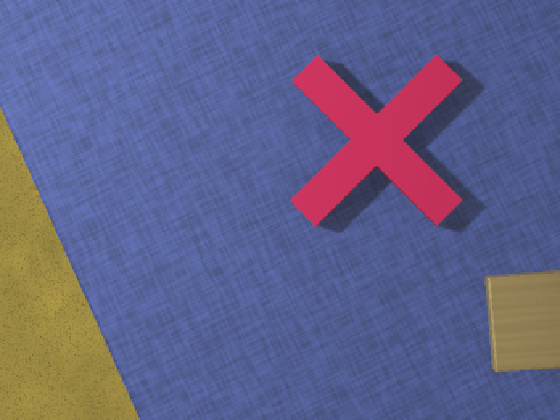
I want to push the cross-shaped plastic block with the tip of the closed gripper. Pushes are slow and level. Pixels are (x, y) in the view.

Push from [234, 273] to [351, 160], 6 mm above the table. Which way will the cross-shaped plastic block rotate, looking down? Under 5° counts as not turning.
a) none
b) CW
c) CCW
a
